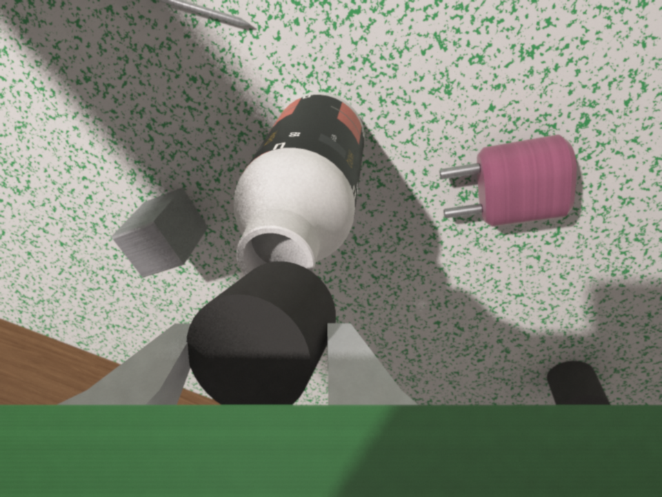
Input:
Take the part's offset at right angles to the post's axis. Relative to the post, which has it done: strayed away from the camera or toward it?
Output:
away
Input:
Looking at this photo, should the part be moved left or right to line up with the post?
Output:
It should be moved left.
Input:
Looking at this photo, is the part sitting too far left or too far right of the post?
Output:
It's sitting too far right.
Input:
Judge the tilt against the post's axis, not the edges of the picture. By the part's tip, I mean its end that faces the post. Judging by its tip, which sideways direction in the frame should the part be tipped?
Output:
Left
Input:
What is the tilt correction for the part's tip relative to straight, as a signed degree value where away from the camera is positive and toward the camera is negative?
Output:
-17°
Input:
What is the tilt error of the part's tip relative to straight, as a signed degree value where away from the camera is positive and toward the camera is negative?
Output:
+17°
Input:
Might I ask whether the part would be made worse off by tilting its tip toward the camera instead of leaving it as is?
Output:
No
